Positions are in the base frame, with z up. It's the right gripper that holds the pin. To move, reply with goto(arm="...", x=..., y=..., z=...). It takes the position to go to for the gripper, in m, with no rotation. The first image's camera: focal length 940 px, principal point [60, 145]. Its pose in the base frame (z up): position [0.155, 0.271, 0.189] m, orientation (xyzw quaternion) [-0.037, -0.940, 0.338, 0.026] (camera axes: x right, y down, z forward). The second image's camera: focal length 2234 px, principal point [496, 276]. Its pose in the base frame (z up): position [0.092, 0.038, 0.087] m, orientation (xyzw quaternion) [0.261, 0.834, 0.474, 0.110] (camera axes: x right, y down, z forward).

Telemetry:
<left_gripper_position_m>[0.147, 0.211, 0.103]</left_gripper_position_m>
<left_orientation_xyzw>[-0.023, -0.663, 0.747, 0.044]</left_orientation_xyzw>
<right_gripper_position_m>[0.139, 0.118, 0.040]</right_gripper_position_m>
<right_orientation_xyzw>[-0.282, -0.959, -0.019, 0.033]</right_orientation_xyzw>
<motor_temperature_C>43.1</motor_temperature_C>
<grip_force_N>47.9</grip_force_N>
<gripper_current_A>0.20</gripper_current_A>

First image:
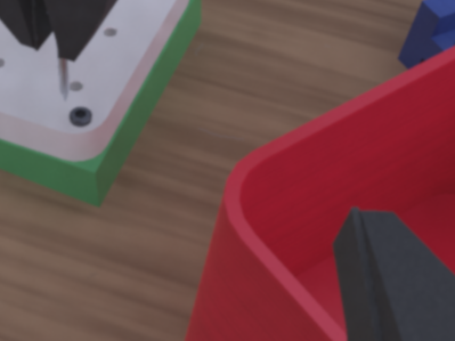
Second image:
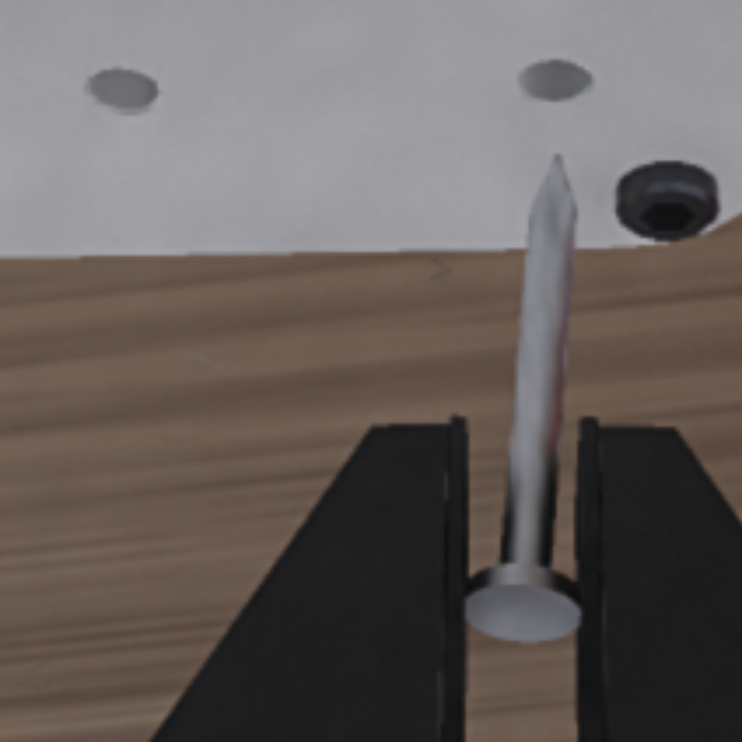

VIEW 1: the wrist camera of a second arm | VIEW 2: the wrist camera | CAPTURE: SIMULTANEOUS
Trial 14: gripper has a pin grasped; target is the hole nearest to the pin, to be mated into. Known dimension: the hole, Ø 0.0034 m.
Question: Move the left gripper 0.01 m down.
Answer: goto(arm="left", x=0.147, y=0.211, z=0.093)

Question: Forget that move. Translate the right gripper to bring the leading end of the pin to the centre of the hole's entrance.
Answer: goto(arm="right", x=0.136, y=0.113, z=0.040)
